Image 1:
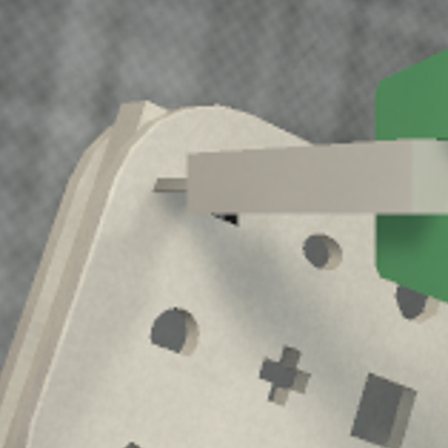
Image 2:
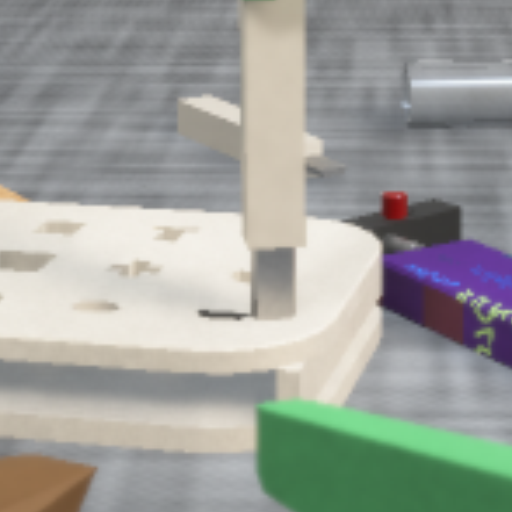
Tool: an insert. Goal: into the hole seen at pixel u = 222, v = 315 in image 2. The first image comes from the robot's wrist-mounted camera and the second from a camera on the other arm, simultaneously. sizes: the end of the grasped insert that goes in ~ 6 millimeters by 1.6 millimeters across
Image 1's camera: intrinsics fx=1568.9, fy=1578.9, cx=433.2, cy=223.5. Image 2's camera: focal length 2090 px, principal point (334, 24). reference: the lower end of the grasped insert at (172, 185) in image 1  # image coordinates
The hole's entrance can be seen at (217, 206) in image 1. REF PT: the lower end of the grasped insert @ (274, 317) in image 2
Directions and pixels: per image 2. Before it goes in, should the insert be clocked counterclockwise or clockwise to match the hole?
clockwise

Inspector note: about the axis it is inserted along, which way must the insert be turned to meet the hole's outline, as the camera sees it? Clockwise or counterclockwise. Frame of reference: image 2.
clockwise

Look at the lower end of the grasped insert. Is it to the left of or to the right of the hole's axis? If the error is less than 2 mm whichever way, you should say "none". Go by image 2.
Right

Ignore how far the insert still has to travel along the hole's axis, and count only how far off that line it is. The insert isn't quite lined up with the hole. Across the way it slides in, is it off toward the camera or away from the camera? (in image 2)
toward
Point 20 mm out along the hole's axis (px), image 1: (300, 205)
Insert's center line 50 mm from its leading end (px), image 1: (406, 178)
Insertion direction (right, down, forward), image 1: [-0.61, 0.00, 0.79]
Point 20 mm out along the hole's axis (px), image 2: (220, 166)
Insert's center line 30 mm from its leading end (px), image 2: (272, 92)
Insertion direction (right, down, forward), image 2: [0.00, 0.98, 0.18]
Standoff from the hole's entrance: 0.02 cm
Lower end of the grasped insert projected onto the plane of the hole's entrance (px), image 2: (274, 319)
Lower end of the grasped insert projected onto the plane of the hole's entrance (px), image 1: (172, 185)
